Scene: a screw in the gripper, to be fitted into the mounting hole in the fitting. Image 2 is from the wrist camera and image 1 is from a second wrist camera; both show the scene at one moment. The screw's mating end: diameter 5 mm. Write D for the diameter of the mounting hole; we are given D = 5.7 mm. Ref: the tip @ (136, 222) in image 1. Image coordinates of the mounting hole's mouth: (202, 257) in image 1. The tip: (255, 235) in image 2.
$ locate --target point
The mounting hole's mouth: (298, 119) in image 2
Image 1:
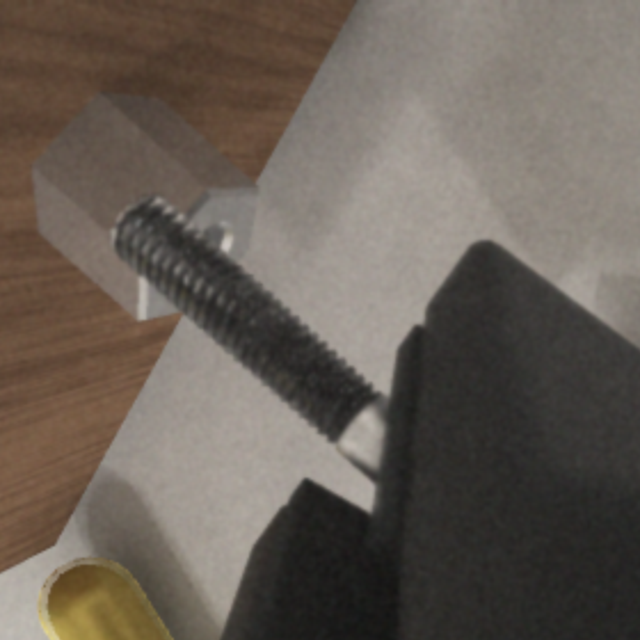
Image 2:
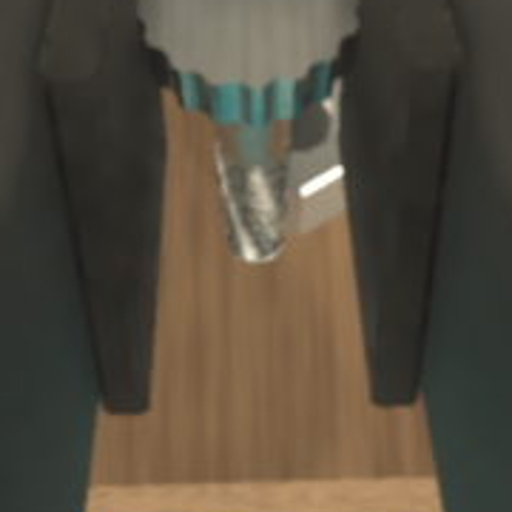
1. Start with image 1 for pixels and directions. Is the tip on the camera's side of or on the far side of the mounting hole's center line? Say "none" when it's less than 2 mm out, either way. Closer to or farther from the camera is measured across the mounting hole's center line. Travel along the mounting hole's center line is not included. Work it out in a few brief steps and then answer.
Image 1: tip at (136, 222), mounting hole at (202, 257)
Image 2: tip at (255, 235), mounting hole at (298, 119)
Let g be the gap along the axis, d the offset away from image 1's camera, and s the offset downward in image 1
s ≈ 1.3 mm
In image 1 it looks -4.2 mm out along the axis: 0.92 g + 0.39 d = -4.2
In image 2 it looks -9.7 mm out along the axis: 0.44 g + 0.83 d - 0.33 s = -9.7
Solving: g = 0.2 mm, d = -11.3 mm
=> Camera's side
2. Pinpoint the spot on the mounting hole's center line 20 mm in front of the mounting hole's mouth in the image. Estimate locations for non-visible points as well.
(396, 430)
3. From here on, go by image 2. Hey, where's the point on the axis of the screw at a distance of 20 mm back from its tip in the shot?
(252, 129)
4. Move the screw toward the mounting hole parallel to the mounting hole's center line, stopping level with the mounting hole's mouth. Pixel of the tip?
(255, 235)
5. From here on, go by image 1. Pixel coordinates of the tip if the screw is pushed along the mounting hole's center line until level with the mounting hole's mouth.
(135, 221)
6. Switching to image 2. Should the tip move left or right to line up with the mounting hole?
Right
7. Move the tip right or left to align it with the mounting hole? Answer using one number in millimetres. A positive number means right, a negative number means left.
3.4
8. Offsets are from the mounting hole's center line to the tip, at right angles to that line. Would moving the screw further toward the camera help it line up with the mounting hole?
No
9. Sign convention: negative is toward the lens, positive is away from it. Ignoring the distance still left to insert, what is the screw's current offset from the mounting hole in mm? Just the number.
-10.8
